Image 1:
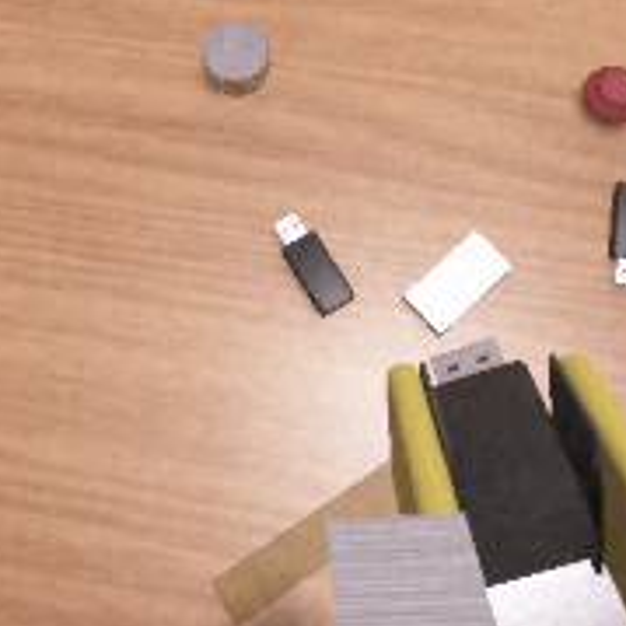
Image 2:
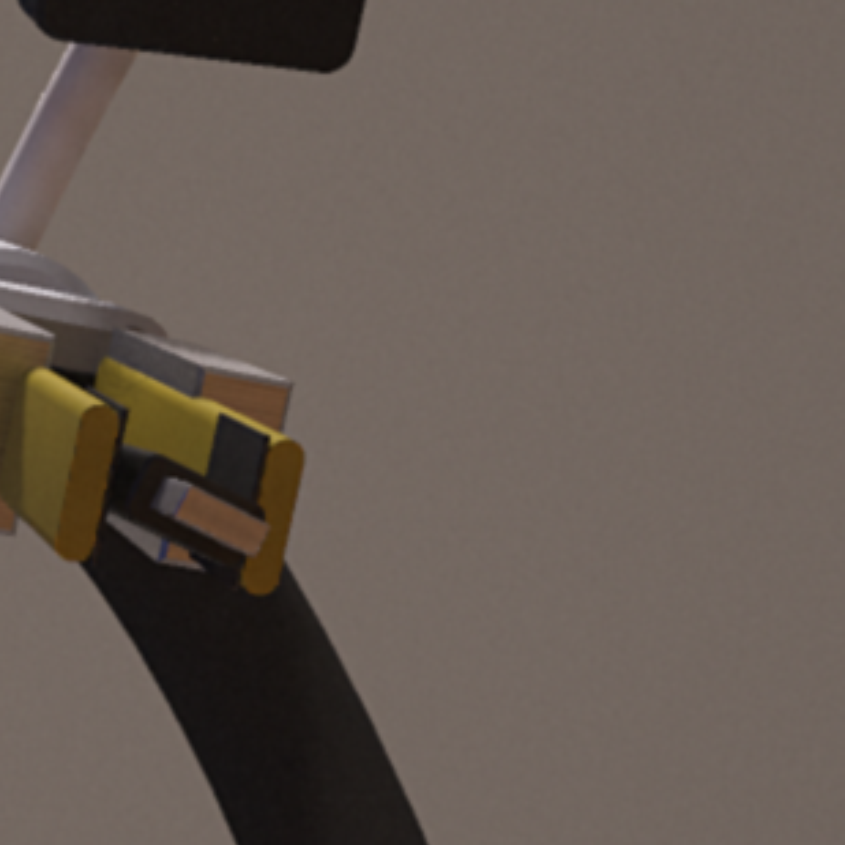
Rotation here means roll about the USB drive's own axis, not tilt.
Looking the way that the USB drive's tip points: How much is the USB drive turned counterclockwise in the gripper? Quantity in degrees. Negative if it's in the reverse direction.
+16
